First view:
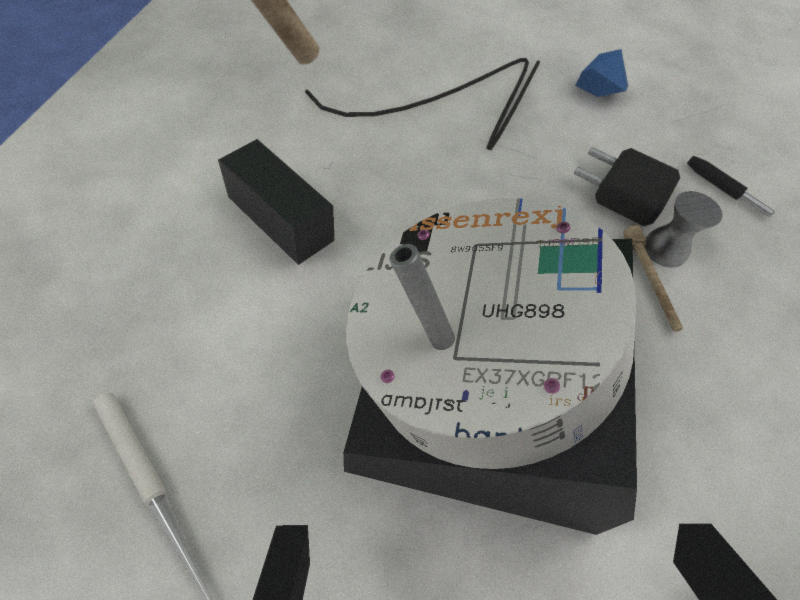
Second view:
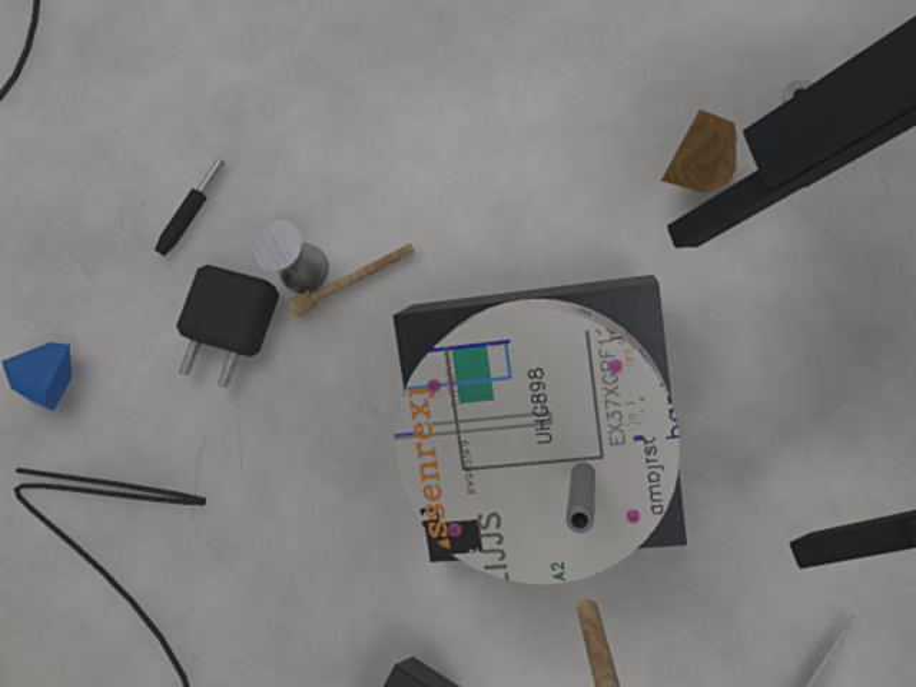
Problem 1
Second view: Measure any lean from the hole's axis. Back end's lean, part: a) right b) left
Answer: a
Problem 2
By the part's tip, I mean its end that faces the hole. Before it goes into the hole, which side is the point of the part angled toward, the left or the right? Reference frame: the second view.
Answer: It's angled toward the left.
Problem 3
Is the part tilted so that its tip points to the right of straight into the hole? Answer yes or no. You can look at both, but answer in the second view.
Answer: no
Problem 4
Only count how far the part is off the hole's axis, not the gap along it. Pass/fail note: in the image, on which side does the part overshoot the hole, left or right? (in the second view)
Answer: Right
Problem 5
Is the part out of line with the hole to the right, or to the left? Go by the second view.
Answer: right
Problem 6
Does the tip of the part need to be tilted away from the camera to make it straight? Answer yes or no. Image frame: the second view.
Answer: yes
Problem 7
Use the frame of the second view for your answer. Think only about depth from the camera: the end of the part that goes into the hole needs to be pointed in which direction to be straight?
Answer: Away from the camera
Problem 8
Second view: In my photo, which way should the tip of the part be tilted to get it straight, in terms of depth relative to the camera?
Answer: Away from the camera
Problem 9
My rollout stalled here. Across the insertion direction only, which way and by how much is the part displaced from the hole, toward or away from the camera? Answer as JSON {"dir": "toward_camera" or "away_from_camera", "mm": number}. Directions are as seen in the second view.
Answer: {"dir": "toward_camera", "mm": 2.4}
